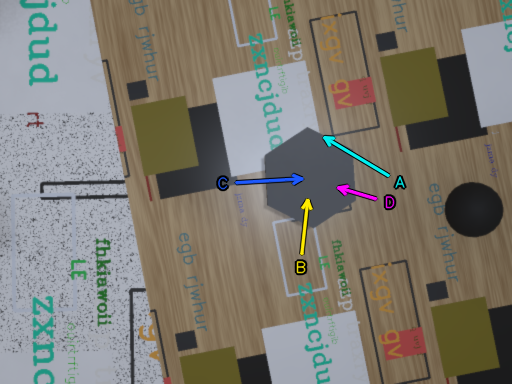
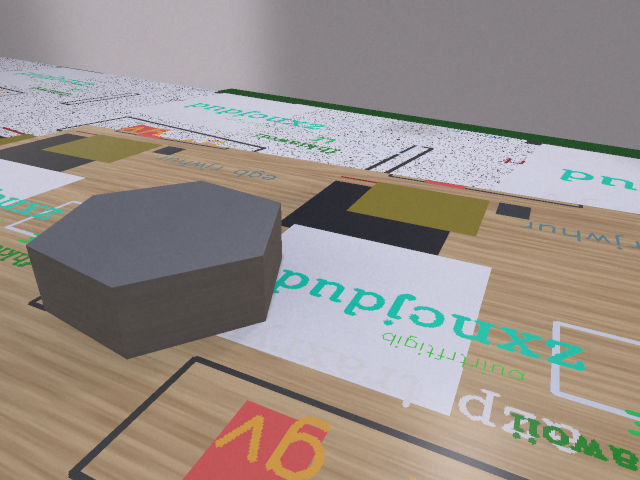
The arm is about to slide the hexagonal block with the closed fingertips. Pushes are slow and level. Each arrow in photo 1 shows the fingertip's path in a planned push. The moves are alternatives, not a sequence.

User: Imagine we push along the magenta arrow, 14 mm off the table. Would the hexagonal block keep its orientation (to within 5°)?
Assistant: Yes.

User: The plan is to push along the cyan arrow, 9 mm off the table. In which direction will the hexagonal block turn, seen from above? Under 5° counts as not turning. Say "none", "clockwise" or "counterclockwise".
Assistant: counterclockwise
